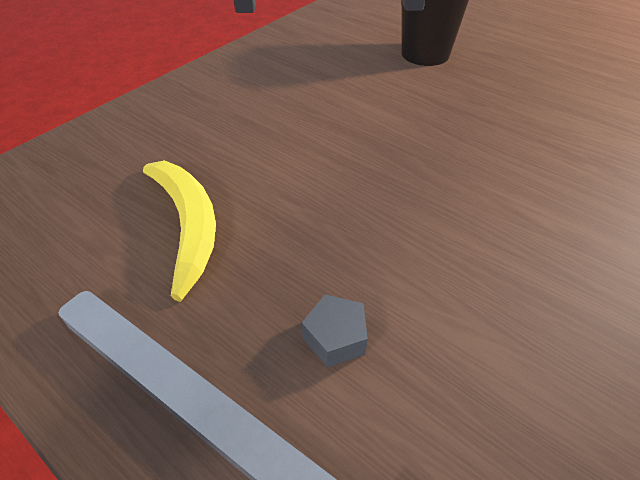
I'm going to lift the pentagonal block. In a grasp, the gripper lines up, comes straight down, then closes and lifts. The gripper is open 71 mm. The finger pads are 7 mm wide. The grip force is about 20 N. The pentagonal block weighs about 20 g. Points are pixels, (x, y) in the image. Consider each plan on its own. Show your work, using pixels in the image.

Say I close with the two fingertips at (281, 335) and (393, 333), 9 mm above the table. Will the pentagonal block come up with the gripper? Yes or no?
Way in: clear.
The fingers overlap it by 10 mm from their tips.
Width at the pads: 39 mm
Once gripped, the pads press on it head-on.
Weight: about 20 g
Center of mass: (336, 329), 4 mm horizontally from the middle of where it's gripped
The pads can hold that.
Answer: Yes

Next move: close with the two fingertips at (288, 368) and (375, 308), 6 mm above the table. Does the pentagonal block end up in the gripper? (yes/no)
Way in: clear.
The fingers overlap it by 14 mm from their tips.
Width at the pads: 39 mm
Once gripped, the pads press on it head-on.
Weight: about 20 g
Center of mass: (336, 329), 2 mm horizontally from the middle of where it's gripped
The pads can hold that.
Answer: yes
